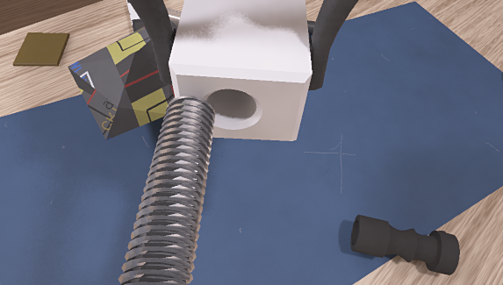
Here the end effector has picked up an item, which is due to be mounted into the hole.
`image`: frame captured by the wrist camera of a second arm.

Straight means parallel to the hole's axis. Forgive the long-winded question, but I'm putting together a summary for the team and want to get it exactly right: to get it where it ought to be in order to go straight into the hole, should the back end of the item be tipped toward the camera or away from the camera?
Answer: Away
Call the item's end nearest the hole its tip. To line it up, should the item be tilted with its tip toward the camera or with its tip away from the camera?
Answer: Tilt it 5° with its tip toward the camera.
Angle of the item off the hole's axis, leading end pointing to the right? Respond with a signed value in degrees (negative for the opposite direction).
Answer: 1
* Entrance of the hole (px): (230, 110)
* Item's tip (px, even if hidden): (191, 111)
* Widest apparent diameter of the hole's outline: 51 px
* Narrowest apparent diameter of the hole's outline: 32 px
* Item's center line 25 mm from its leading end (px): (178, 174)
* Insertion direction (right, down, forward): [-0.03, -0.80, 0.61]
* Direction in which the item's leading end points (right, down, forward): [-0.04, -0.74, 0.67]
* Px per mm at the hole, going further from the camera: 1.9
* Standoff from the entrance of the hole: 1.8 mm
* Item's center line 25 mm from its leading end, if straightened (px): (179, 178)
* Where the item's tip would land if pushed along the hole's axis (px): (192, 107)
